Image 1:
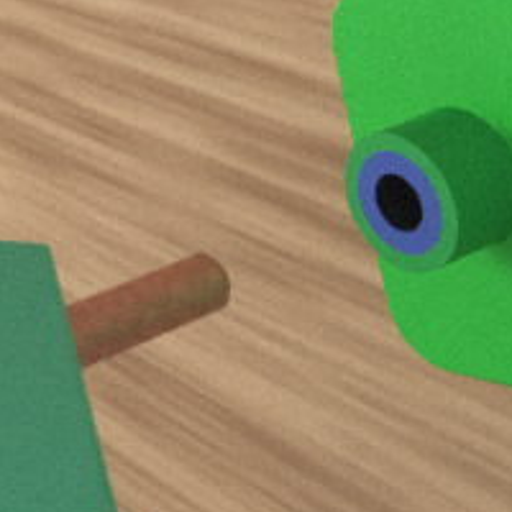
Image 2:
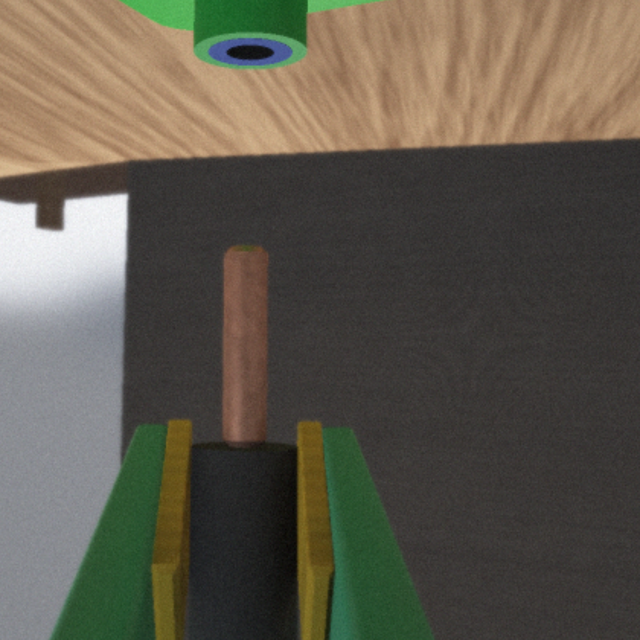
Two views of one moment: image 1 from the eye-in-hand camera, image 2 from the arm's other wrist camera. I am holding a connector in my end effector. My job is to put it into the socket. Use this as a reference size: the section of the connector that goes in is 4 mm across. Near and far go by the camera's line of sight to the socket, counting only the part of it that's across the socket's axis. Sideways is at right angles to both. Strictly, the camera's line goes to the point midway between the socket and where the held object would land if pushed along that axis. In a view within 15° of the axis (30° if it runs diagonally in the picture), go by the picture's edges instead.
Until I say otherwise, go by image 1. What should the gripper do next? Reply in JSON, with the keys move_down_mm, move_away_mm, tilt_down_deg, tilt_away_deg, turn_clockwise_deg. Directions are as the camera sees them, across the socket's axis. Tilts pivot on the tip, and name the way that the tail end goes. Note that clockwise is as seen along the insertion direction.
{"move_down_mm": 0.0, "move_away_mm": 0.2, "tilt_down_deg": 0, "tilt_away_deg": 0, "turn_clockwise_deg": 0}
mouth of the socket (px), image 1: x=398, y=202
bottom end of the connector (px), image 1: x=215, y=278
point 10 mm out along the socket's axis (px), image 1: x=302, y=242
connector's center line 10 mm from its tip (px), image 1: x=102, y=325
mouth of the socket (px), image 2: x=250, y=52
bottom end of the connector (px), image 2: x=246, y=247
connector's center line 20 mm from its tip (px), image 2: x=244, y=468
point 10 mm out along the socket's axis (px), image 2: x=249, y=156
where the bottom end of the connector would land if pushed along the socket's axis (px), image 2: x=248, y=51
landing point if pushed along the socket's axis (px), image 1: x=400, y=201
